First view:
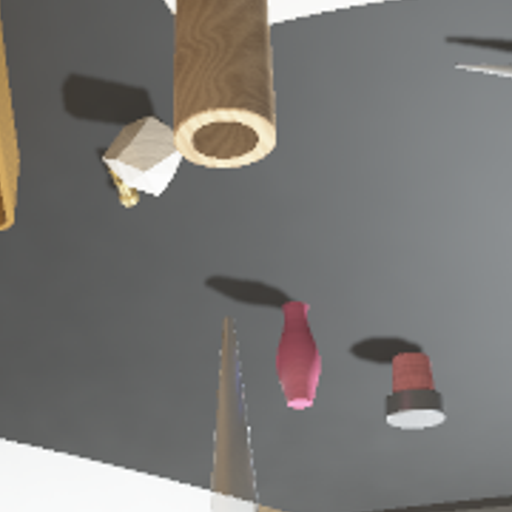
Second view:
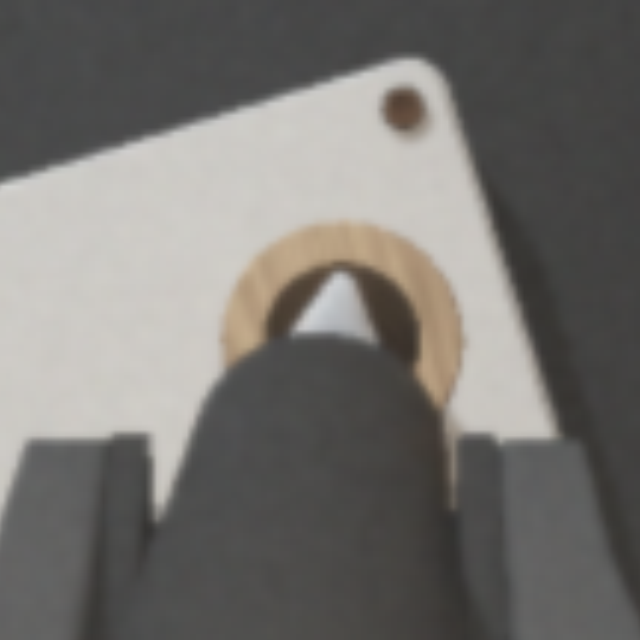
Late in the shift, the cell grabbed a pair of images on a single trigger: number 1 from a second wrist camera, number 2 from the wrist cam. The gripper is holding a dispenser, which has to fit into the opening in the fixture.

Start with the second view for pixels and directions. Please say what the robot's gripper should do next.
Tilt the dispenser's back end 17° toward the top of the picture, pivoting on its tip. Shift the dispenser 1.5 mm toward the top of the picture. Then push it straight in.
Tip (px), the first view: [228, 319]
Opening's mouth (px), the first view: [224, 140]
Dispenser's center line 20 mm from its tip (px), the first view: [231, 407]
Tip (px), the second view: [341, 287]
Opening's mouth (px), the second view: [342, 340]
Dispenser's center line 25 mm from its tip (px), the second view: [333, 353]
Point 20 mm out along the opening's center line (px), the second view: [341, 309]
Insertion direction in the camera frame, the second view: [0.00, 0.07, 1.00]
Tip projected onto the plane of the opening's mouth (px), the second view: [343, 358]
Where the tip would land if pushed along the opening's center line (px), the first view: [223, 136]

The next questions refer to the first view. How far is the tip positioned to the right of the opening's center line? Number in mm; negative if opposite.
-0.2
